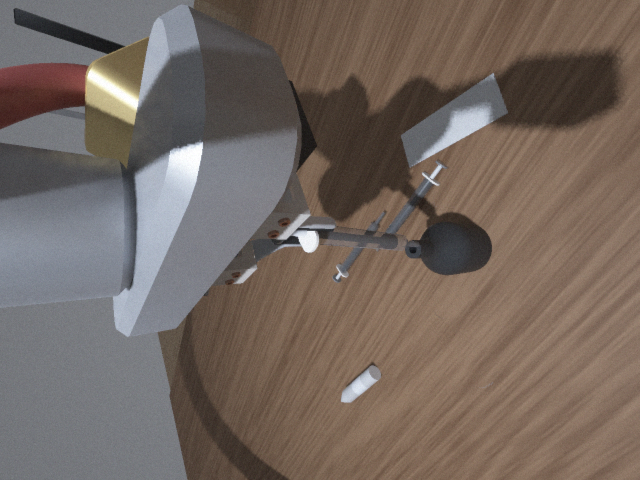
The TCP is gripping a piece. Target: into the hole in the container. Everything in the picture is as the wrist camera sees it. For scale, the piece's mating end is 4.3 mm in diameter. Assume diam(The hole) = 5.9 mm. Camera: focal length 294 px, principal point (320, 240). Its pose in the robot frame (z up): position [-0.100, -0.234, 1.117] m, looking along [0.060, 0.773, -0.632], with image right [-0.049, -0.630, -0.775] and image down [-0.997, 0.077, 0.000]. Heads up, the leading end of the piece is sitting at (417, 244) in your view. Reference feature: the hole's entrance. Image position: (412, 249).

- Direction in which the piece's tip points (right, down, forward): [0.77, 0.07, 0.64]
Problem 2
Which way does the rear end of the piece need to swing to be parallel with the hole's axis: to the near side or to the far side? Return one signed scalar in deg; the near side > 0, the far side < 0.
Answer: -1
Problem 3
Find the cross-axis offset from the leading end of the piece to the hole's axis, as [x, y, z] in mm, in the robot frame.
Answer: [-3.1, 5.6, 0.0]
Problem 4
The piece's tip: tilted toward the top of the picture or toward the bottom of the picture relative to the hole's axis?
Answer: Down
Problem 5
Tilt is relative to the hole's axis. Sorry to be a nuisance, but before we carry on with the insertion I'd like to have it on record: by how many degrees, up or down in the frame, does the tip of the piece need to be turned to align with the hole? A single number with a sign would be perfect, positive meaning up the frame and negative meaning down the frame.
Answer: +4°
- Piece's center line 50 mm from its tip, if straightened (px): (366, 245)
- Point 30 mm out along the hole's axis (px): (384, 250)
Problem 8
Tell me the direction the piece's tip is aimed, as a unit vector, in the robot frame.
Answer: [-0.07, 0.01, -1.00]
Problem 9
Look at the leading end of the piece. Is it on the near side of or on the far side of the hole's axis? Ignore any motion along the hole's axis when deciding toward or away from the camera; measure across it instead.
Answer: Near side
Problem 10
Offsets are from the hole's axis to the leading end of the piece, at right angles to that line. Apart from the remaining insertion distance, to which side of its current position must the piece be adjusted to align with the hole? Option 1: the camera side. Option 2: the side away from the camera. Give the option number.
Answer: 2
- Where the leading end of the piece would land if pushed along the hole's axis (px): (419, 244)
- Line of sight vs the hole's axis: 33°
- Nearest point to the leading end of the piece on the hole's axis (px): (410, 249)
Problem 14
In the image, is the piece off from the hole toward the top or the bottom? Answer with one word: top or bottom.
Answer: top
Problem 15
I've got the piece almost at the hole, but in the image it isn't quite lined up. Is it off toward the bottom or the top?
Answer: top
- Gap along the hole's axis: 3 mm
